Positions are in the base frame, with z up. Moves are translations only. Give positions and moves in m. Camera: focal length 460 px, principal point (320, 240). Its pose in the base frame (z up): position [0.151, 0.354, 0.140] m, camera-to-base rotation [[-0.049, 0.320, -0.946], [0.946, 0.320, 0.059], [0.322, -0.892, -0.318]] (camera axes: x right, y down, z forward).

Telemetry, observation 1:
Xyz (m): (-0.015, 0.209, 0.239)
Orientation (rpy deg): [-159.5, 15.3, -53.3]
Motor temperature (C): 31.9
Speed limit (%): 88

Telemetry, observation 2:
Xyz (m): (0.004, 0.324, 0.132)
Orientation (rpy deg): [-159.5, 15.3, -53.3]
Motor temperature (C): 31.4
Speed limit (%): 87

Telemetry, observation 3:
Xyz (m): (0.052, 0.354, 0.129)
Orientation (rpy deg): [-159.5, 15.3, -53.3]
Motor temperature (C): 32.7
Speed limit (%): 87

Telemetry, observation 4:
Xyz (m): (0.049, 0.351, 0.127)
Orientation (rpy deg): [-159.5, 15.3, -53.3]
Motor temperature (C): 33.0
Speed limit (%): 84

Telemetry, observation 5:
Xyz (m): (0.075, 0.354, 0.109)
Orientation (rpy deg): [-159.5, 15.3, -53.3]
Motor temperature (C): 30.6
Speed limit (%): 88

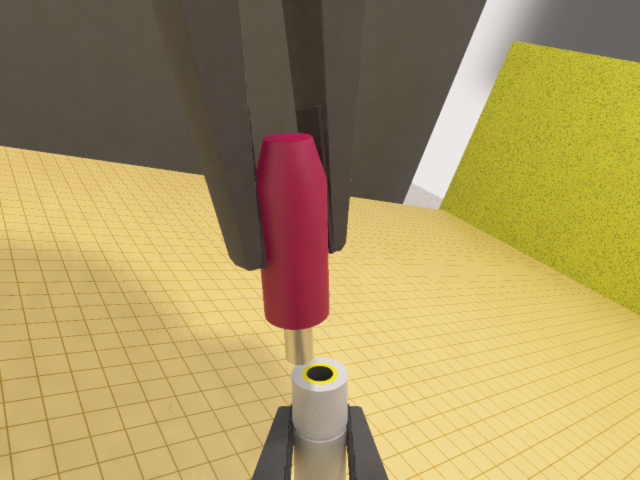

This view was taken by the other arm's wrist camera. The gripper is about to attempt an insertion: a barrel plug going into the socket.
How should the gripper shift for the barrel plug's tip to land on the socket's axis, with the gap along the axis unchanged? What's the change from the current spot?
(-0.007, 0.003, 0.001)
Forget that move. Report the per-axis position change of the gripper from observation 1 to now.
(0.090, 0.145, -0.130)
